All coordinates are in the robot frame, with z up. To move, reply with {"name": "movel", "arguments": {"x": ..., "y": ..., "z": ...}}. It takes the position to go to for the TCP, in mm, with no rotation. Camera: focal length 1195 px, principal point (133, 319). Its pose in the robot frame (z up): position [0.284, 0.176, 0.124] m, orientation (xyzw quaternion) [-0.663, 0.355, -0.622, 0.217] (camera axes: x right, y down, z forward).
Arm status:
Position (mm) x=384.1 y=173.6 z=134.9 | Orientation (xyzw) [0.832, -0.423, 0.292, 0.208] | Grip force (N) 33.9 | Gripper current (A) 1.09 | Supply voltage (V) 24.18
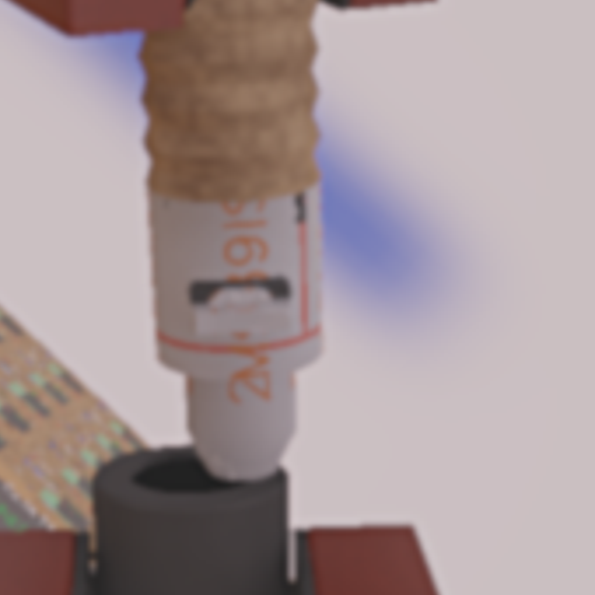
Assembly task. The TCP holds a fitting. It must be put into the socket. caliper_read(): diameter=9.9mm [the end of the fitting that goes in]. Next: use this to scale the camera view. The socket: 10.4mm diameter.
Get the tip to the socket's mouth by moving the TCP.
{"name": "movel", "arguments": {"x": 384.0, "y": 176.8, "z": 131.2}}

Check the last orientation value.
[0.832, -0.423, 0.292, 0.208]
